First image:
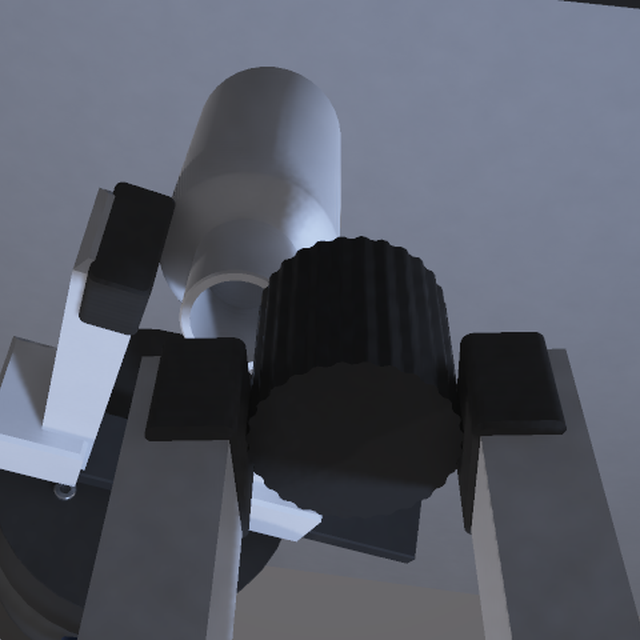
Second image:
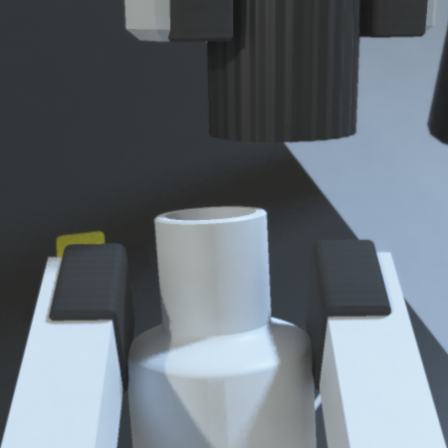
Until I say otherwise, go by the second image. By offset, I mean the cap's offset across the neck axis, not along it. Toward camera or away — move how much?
13.2 mm toward the camera.
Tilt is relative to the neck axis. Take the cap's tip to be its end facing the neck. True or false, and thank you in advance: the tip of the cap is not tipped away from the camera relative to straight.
False
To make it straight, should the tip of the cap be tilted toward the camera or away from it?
The tip should be tilted 6° toward the camera.
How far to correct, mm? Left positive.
11.5 mm
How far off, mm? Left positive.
-11.5 mm
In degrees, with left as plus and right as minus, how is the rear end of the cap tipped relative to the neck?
-2°
